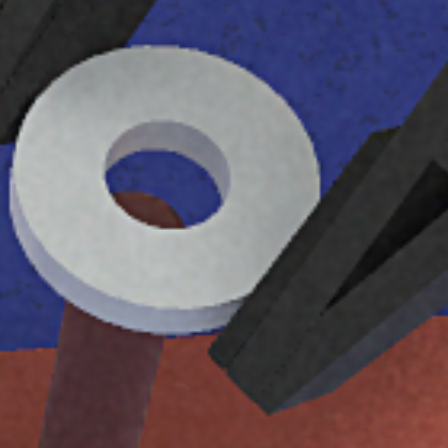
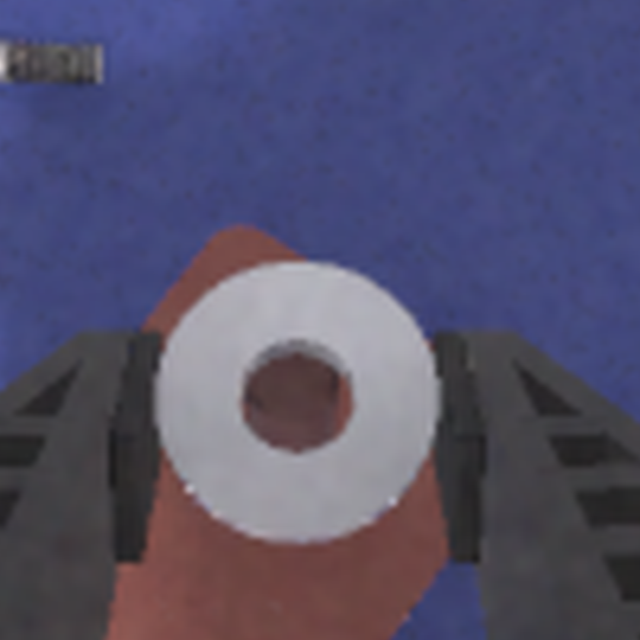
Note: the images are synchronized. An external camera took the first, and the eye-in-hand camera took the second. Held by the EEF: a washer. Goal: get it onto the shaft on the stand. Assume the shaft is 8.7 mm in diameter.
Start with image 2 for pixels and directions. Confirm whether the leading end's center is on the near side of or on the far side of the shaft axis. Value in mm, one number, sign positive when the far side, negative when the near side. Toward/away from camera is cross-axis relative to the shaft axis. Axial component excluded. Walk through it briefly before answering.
Image 2: leading end at (297, 407), shaft at (291, 373)
Image 1: leading end at (159, 202), shaft at (134, 233)
Let g be the gap along the axis, d the offset away from image 2's camera, and s the offset to the right in image 2
s ≈ 0.5 mm
In image 2 it looks -3.0 mm out along the axis: 0.29 g + 0.96 d - 0.01 s = -3.0
In image 1 it looks 2.8 mm out along the axis: 0.51 g - 0.7 d + 0.49 s = 2.8
Solving: g = 0.5 mm, d = -3.3 mm
Answer: -3.3
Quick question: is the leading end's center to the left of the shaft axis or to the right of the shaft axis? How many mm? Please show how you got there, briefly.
Leading end at (297, 407), shaft at (291, 373)
Gap along the axis ≈ 0.5 mm
Pushed straight on, it lands at (297, 409)
Its miss has a component of 6.0 px right
Scale that way ≈ 11.33 px/mm
Offset = 6.0 / 11.33 = 0.5 mm
Answer: Right, 0.5 mm
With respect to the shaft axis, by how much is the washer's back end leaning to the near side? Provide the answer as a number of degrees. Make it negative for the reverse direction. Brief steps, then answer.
Leading end at (297, 407)
10 mm back along its center line: (297, 378)
If it were straight, that would be at (297, 374)
The difference has a component of 3.4 px to the near side
At about 11.69 px/mm, that's 3.4 / 11.69 = 0.3 mm
Its back end leans asin(0.3 / 10) = 2° that way, so its leading end points to the far side
Answer: 2
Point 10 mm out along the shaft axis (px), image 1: (148, 167)
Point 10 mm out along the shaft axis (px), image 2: (290, 338)
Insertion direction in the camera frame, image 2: [0.02, 0.44, 0.90]
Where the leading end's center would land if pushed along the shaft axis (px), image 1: (159, 206)
